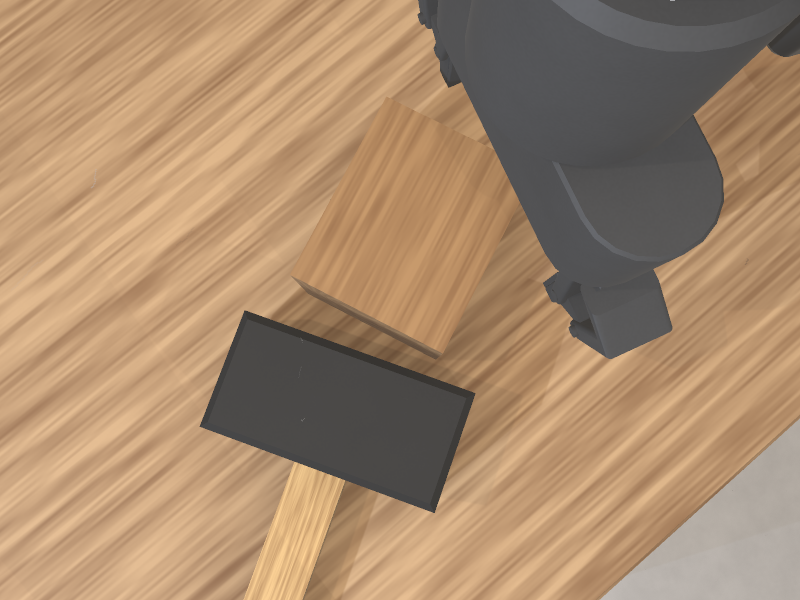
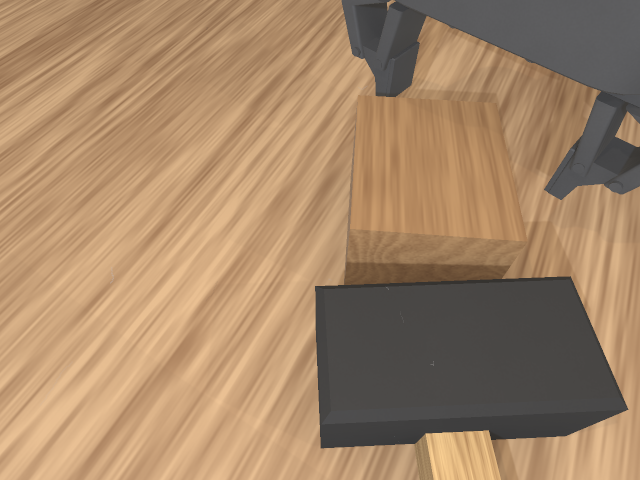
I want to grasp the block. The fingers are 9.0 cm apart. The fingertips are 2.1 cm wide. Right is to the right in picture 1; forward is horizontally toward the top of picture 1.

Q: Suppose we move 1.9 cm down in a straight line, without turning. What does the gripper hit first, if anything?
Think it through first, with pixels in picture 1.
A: Path of the gripper's tip: (517, 173) to (511, 186)
Height above the table: 3.3 cm to 1.5 cm
Nothing is in the way.
Answer: Nothing
